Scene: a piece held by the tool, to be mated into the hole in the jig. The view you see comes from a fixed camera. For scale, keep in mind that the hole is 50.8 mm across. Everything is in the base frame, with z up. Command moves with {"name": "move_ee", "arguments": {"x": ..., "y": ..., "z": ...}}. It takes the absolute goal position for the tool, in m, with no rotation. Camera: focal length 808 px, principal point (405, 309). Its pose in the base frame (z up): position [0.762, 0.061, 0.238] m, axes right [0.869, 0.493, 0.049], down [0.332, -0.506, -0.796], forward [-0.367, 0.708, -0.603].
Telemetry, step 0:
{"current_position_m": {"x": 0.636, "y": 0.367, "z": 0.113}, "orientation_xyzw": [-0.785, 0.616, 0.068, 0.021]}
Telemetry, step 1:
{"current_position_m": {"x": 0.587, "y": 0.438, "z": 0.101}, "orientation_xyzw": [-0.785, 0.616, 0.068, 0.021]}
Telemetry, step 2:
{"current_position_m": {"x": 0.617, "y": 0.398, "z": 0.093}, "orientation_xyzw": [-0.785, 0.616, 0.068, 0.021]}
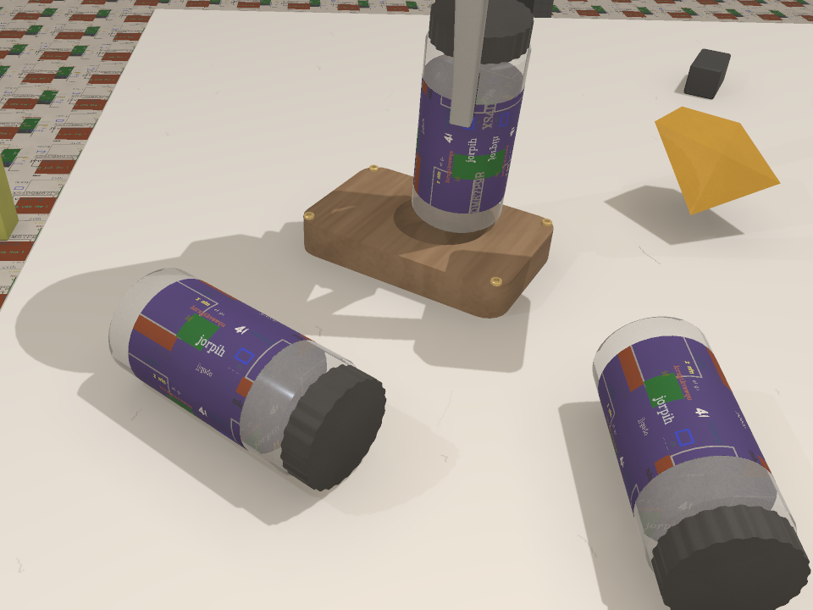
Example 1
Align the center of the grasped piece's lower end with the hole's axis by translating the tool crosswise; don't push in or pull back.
{"name": "move_ee", "arguments": {"x": 0.613, "y": 0.390, "z": 0.093}}
